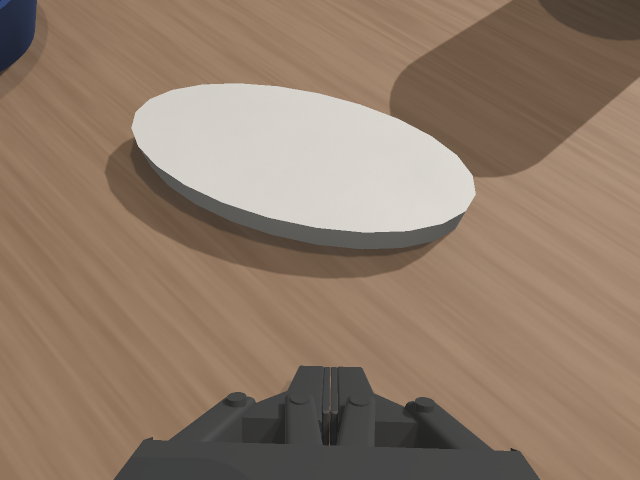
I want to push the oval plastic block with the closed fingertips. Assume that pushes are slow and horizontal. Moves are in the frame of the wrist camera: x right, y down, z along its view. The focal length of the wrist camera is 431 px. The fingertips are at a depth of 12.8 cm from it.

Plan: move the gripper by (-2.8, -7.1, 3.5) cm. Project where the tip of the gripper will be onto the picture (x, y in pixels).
(254, 164)

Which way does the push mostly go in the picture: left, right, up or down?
up

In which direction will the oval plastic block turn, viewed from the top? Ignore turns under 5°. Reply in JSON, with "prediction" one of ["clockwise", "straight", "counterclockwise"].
{"prediction": "clockwise"}
